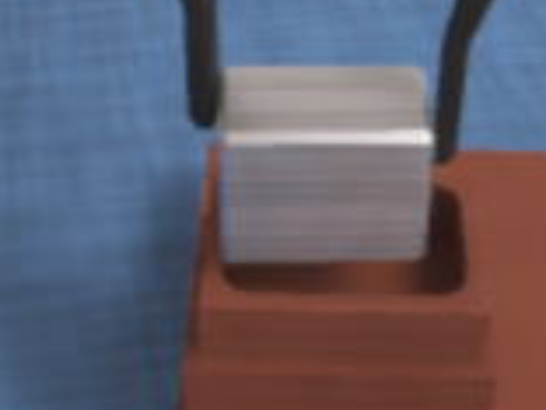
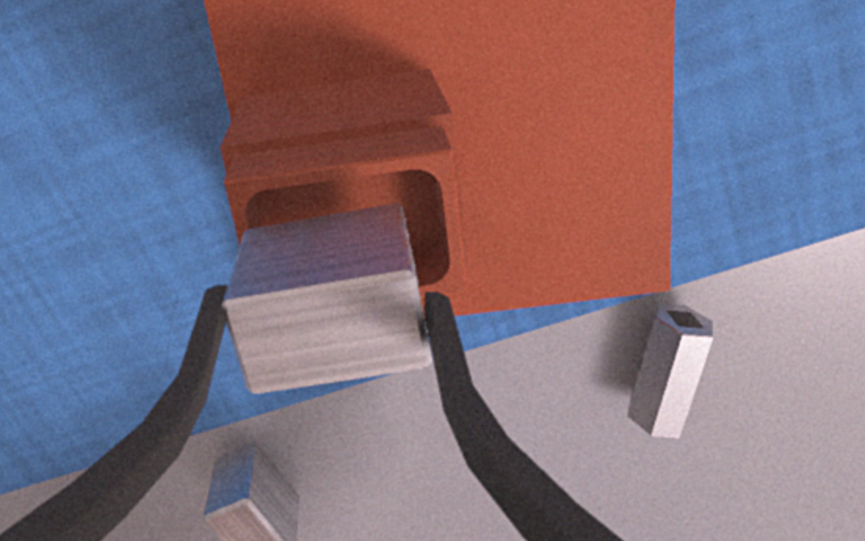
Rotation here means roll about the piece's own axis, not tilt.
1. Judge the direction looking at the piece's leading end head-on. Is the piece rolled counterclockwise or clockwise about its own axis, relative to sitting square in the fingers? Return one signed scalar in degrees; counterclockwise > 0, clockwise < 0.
-14
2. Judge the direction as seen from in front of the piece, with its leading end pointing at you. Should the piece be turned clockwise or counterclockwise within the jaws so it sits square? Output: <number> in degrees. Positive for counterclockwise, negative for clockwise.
14
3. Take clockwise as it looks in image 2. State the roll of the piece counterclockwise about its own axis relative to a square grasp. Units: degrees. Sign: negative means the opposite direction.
14
